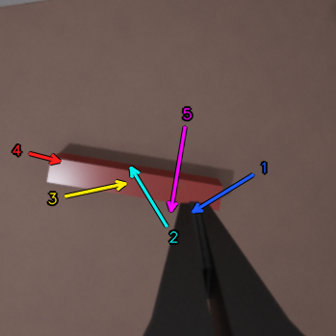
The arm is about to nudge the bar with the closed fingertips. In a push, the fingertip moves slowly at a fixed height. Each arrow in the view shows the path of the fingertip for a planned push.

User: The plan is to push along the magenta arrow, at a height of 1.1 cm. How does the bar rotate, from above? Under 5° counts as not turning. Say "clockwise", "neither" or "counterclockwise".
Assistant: clockwise
